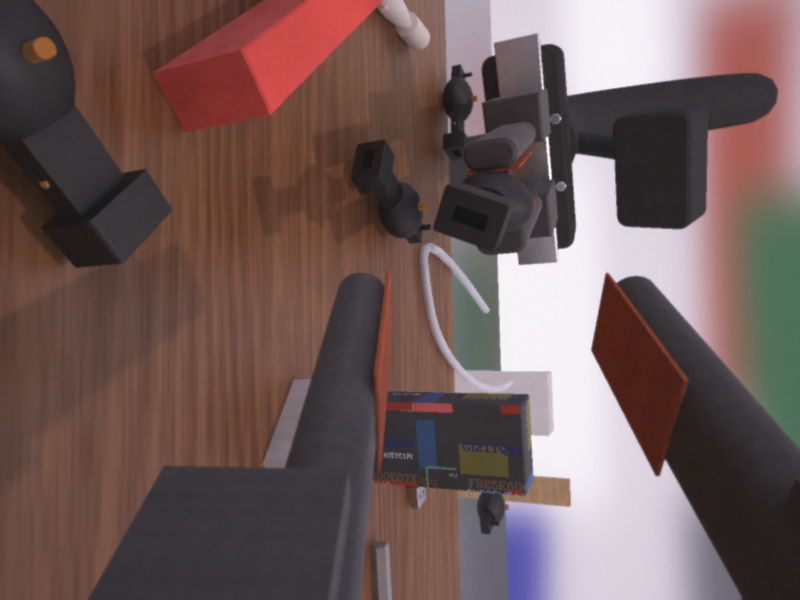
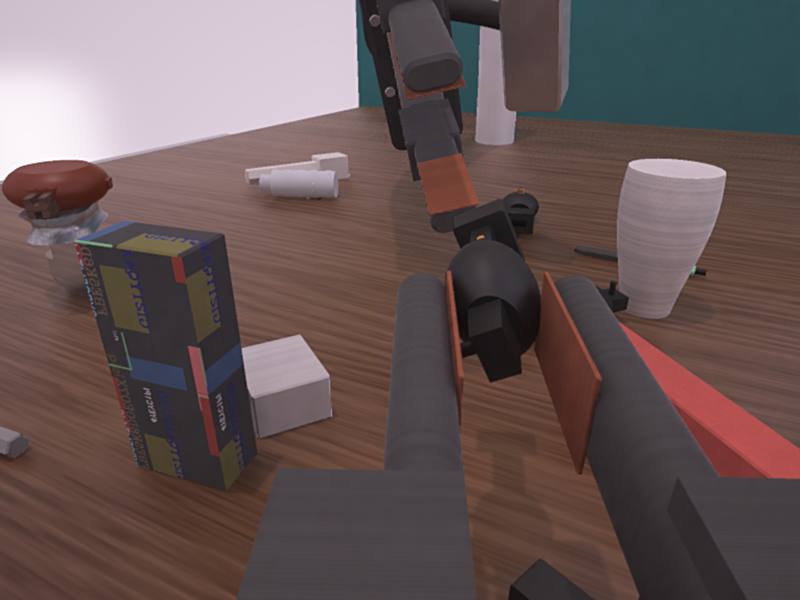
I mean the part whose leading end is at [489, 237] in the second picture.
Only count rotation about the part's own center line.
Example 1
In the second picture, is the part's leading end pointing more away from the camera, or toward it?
Away
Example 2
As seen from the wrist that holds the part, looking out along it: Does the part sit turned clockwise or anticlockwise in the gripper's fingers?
Anticlockwise
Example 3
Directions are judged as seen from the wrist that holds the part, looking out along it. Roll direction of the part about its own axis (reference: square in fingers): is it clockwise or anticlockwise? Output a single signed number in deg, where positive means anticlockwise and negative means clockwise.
+25
